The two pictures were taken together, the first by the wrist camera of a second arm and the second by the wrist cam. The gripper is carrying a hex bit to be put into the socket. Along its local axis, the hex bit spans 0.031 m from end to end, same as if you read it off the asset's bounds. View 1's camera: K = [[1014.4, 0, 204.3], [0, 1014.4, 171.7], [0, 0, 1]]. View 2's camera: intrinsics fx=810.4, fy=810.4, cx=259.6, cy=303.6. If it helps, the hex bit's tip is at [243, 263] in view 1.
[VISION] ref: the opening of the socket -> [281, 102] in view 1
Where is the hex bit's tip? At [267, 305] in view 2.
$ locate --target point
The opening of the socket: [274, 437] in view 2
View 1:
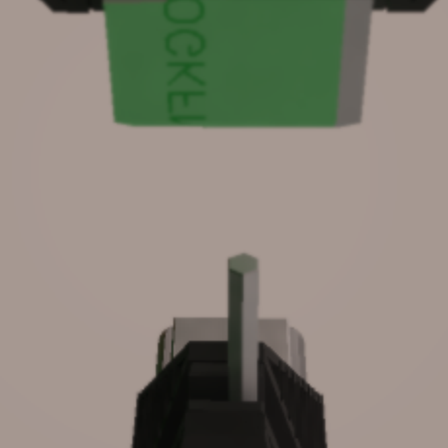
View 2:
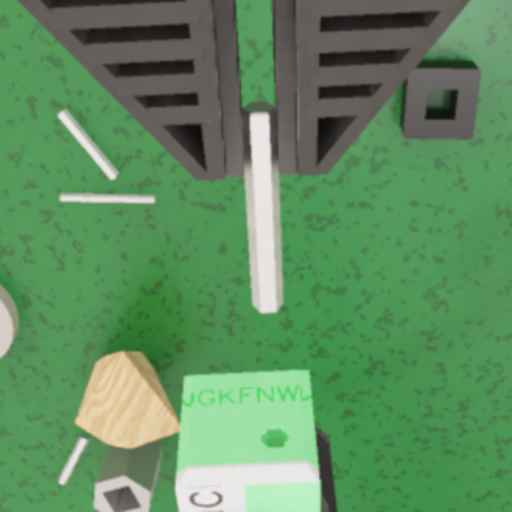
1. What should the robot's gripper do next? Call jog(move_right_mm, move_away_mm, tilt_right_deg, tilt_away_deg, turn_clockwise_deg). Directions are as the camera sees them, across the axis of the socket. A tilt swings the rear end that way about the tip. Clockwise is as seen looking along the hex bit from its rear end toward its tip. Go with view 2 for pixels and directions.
jog(-0.1, -3.9, 0, 0, 2)
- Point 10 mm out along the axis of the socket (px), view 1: [278, 175]
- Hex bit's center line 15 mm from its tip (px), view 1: [243, 347]
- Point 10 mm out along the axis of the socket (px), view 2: [272, 391]
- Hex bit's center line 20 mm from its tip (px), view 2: [262, 184]
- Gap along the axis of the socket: 23.6 mm
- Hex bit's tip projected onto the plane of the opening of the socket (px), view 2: [274, 419]
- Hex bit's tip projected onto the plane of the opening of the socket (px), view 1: [245, 102]
